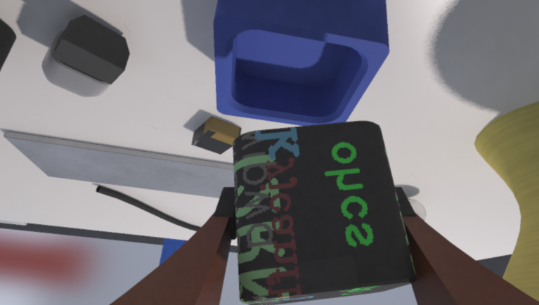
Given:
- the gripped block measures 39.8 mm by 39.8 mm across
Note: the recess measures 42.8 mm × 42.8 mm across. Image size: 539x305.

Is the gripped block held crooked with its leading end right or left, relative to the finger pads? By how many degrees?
6° left

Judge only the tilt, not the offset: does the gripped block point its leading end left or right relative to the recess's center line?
left

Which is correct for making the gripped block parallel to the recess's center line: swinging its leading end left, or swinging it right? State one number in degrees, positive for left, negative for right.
-10

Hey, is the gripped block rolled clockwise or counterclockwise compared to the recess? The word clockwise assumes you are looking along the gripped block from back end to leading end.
counterclockwise

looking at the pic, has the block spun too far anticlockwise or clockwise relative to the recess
anticlockwise

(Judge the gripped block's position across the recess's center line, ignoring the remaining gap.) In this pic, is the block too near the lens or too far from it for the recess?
Too near

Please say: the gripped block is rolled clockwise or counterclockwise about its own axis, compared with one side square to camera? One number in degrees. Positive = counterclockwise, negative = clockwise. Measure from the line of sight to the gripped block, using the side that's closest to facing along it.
-5

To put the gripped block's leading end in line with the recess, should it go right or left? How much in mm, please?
6.2 mm left

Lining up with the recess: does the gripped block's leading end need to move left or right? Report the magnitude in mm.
6.2 mm left

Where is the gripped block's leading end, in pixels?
[305, 157]

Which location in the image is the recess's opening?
[290, 85]

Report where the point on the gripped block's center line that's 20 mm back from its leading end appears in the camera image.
[314, 221]

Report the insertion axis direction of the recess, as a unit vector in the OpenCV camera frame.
[0.06, -0.92, 0.40]

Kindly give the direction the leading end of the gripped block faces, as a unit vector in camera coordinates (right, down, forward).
[-0.11, -0.91, 0.39]

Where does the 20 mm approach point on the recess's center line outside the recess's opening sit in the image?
[287, 133]

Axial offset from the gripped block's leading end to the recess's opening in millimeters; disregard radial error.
32.0 mm

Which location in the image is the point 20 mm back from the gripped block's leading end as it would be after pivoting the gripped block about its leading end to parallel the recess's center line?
[302, 222]

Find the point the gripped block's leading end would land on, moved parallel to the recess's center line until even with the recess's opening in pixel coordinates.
[309, 72]
